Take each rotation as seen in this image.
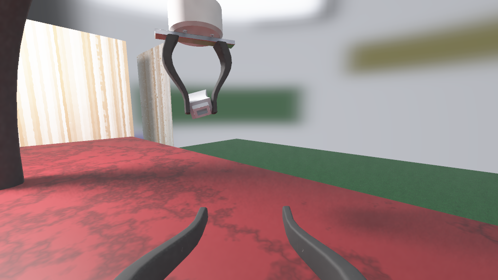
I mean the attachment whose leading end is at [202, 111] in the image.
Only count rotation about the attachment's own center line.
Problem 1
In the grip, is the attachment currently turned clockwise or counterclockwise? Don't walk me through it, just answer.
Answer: Counterclockwise

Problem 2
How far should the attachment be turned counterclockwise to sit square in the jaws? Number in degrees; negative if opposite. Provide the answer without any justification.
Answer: -19
